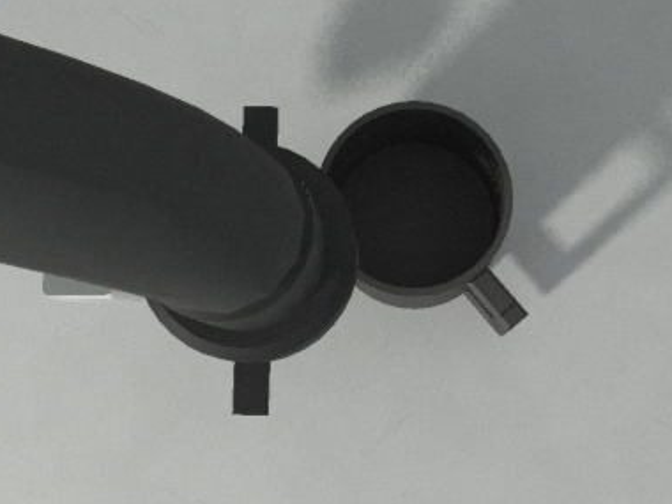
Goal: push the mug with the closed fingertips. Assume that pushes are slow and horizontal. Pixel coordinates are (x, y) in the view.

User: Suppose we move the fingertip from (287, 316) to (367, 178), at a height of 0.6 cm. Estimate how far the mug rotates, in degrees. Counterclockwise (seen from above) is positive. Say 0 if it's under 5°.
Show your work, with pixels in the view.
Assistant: In the view, it goes mostly up.
The center of mass is at (422, 222). Projected to the push's height, it's at (421, 229).
The push's line passes left of the center of mass.
Pushing up, left of the center of mass, turns it clockwise.
Answer: -55
